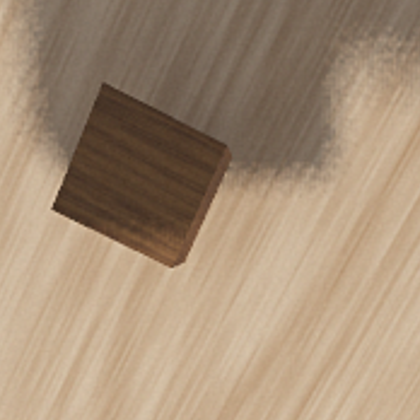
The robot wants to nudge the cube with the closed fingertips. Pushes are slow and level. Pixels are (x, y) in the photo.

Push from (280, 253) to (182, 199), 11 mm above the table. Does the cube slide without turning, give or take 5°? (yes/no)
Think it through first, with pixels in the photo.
In the photo, it goes mostly left.
The center of mass is at (148, 181). Projected to the push's height, it's at (152, 183).
The push's line passes through the center of mass.
Pushing left, through the center of mass, slides it with almost no turn.
Answer: yes
